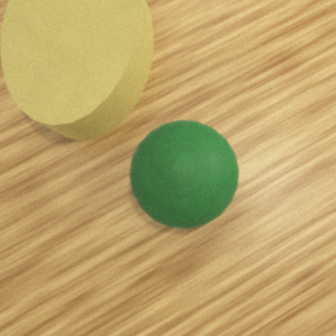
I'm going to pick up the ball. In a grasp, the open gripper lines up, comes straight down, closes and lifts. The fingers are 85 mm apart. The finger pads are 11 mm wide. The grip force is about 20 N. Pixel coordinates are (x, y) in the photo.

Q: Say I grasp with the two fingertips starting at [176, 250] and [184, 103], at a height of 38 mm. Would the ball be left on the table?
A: No.
